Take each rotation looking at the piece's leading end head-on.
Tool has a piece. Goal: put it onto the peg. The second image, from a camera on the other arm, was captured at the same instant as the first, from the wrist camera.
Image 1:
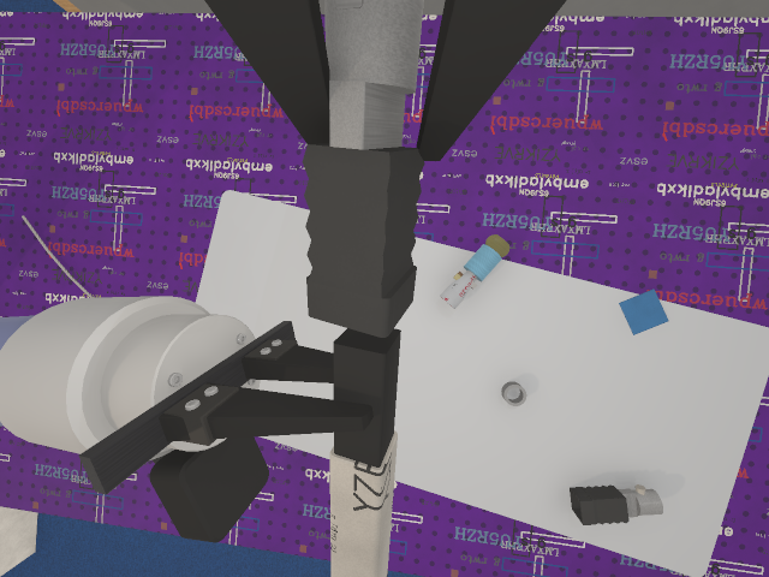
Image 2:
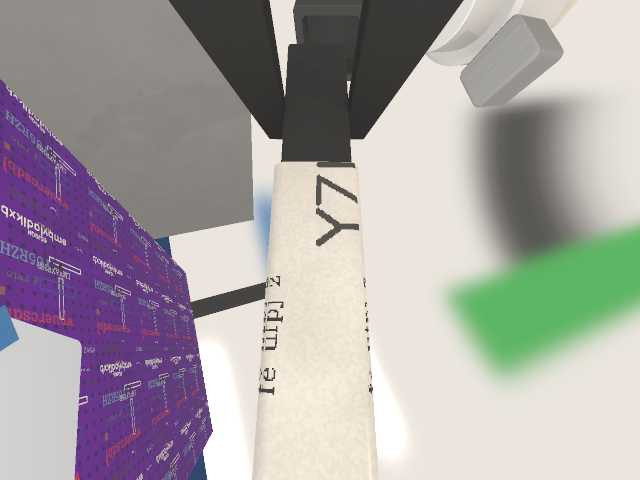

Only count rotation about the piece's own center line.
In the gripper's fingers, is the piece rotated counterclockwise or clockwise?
Counterclockwise
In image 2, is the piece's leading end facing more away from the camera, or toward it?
Toward
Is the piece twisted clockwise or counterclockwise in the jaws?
Counterclockwise
